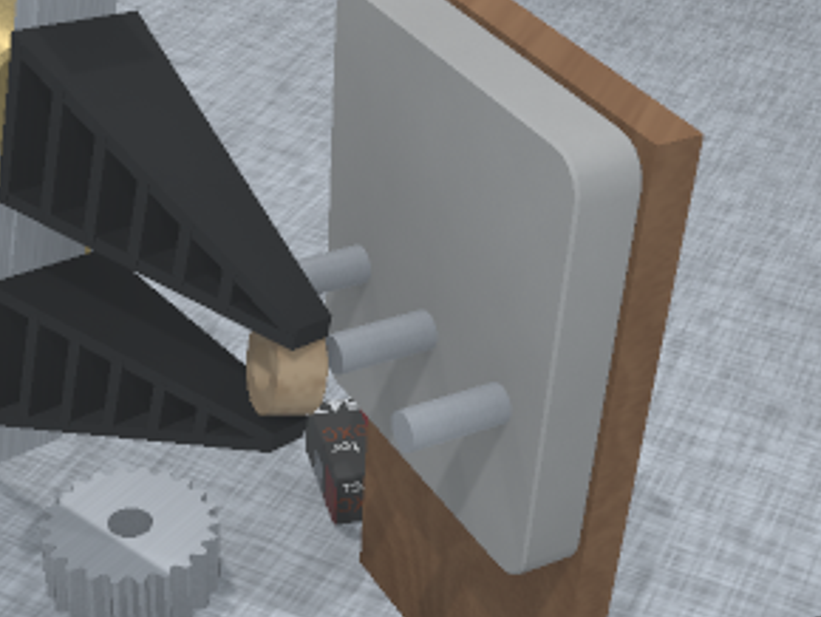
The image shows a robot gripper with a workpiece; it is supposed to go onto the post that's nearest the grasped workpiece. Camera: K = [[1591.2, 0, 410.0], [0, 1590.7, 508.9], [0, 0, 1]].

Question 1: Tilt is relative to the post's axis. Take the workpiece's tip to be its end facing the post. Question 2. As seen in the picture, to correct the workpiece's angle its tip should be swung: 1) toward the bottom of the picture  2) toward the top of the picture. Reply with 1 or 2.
2

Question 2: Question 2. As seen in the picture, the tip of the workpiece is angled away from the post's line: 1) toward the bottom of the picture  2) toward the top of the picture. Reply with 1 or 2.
1

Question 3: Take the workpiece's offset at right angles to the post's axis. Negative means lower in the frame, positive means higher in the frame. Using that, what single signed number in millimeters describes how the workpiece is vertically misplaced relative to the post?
-1 mm

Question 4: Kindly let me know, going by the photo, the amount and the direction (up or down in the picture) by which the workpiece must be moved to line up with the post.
Up, 1 mm

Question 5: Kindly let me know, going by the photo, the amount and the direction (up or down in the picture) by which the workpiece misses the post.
Down, 1 mm
